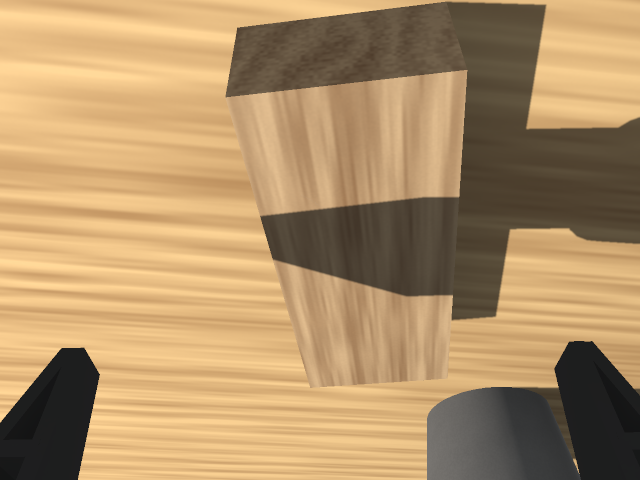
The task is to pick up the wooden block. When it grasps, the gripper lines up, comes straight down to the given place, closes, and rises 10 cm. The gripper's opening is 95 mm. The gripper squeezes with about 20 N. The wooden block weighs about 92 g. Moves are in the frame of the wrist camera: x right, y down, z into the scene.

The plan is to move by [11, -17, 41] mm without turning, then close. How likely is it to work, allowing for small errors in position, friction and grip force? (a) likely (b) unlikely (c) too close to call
c

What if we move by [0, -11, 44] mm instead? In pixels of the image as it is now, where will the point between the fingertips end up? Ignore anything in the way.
[324, 285]

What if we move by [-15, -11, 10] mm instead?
[255, 301]

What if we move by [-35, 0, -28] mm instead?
[102, 394]
